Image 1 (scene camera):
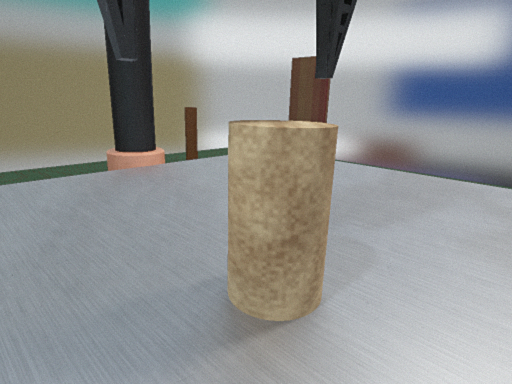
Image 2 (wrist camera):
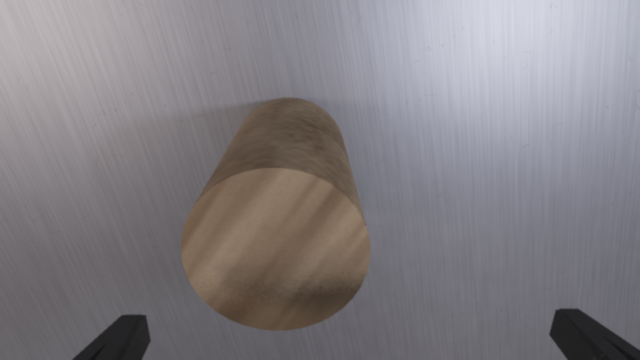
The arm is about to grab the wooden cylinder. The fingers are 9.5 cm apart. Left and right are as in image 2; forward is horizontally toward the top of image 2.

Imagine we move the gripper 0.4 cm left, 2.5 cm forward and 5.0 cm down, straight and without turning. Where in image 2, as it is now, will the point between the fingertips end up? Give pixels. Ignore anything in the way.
(326, 156)

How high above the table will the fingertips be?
6.5 cm

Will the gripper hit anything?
No.

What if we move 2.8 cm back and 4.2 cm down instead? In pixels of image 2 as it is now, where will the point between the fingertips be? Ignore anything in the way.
(338, 306)

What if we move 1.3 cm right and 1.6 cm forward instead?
(413, 266)

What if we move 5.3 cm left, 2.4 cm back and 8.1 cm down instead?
(210, 241)
